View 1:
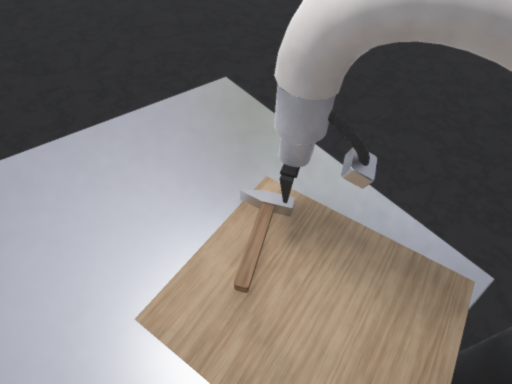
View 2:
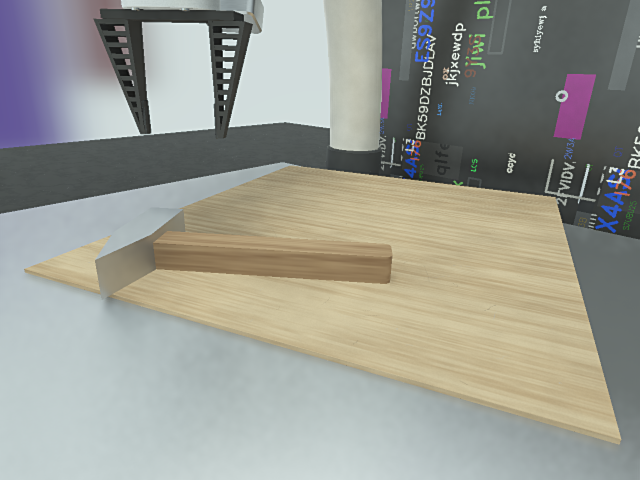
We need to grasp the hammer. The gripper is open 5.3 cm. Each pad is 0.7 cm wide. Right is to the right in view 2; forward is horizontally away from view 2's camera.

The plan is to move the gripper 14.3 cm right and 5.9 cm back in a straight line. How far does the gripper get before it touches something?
All the way
